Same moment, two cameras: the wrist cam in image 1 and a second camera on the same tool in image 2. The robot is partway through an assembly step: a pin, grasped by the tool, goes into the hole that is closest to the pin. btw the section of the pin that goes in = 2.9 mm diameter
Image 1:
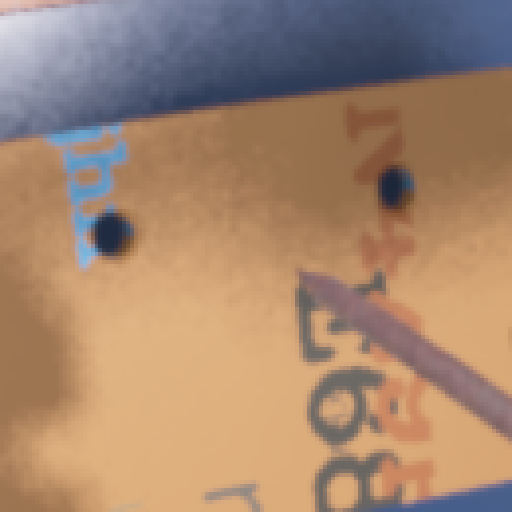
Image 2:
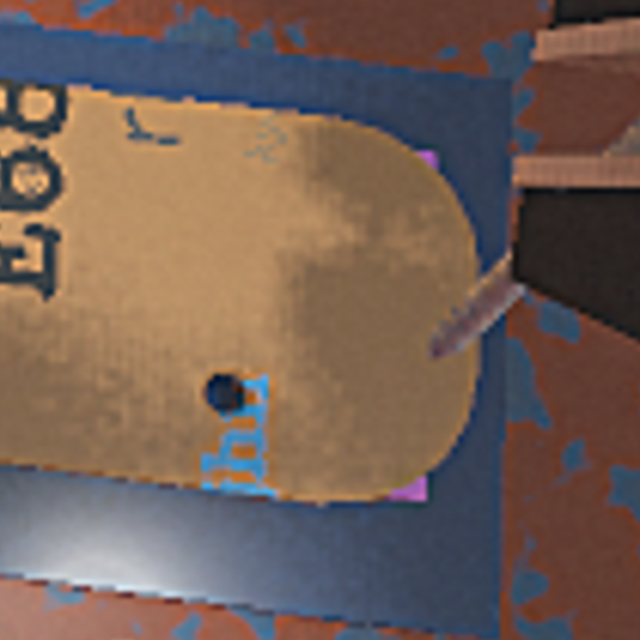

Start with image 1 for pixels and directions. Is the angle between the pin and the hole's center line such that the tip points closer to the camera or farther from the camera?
closer
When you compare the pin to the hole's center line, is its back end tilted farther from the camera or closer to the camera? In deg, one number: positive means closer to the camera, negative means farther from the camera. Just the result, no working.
-14
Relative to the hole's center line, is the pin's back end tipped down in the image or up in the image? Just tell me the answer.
down
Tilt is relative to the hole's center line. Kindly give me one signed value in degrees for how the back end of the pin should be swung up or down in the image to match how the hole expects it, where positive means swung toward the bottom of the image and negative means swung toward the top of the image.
-14°
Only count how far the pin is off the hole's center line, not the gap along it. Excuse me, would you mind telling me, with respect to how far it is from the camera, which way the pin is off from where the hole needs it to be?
Too far from the camera
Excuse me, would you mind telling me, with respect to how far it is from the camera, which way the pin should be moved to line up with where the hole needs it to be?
Nearer the camera
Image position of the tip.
[297, 271]
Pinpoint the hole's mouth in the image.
[115, 235]
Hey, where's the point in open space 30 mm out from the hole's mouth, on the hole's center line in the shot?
[234, 260]
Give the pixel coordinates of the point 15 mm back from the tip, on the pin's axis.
[402, 343]
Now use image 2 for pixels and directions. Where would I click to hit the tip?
[428, 358]
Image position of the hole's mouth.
[228, 393]
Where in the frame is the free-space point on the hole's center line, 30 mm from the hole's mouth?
[369, 371]
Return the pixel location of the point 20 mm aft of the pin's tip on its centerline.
[529, 258]
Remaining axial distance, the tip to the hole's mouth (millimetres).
41.4 mm
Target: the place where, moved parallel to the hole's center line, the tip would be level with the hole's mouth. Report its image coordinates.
[221, 392]
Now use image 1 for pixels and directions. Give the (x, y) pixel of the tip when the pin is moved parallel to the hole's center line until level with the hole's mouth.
[121, 234]
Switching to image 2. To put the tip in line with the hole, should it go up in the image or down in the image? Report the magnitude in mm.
0.2 mm down
